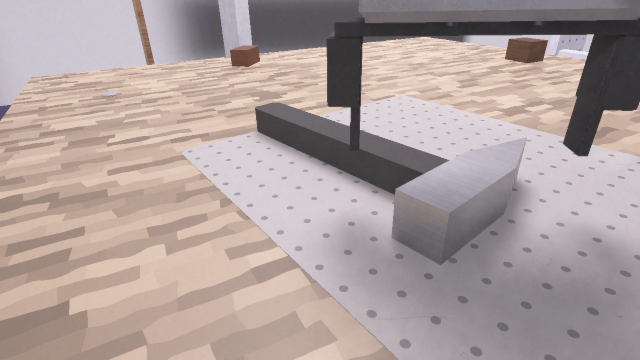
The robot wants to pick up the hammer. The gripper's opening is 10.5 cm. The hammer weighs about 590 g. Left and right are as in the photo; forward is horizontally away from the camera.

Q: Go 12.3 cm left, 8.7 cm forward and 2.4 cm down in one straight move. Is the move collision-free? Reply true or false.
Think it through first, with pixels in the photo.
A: Path of the gripper's tip: (461, 147) to (254, 135)
Height above the table: 3.7 cm to 1.3 cm
After 10.2 cm, a finger hits the hammer at (386, 144).
Answer: false
